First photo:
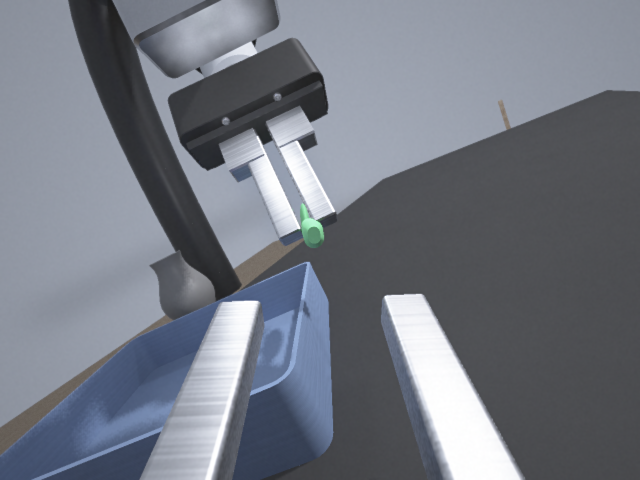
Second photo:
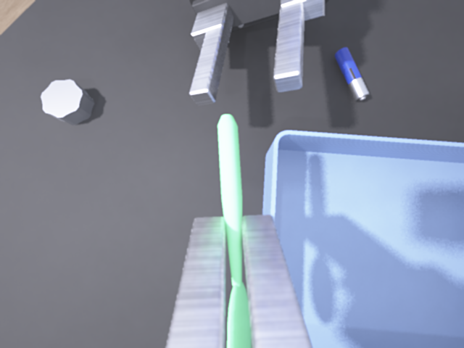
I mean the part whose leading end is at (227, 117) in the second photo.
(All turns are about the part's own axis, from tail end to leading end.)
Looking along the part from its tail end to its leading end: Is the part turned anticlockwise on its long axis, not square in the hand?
Yes
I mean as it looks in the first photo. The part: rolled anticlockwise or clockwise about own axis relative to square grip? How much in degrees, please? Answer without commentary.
Clockwise, 17°
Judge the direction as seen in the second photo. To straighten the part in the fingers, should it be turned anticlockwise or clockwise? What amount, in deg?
Clockwise, 17°
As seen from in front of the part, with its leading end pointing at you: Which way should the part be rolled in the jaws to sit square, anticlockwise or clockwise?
Anticlockwise
